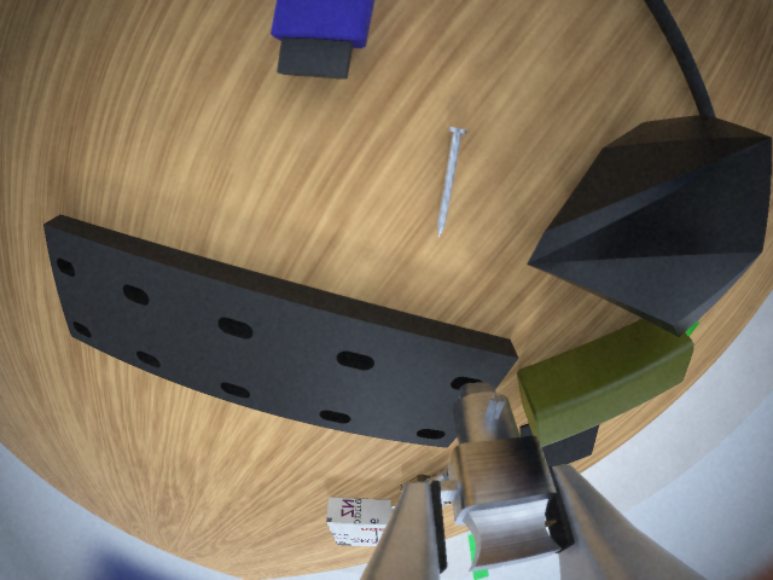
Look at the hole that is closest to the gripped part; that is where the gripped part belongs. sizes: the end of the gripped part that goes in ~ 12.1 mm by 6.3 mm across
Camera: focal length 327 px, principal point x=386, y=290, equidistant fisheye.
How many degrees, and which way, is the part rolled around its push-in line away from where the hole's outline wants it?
18° counterclockwise.

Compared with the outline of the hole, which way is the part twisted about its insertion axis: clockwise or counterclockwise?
It's twisted counterclockwise.

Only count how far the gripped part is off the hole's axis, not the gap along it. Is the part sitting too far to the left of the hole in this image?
No

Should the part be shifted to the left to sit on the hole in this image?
Yes

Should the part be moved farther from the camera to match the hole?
Yes
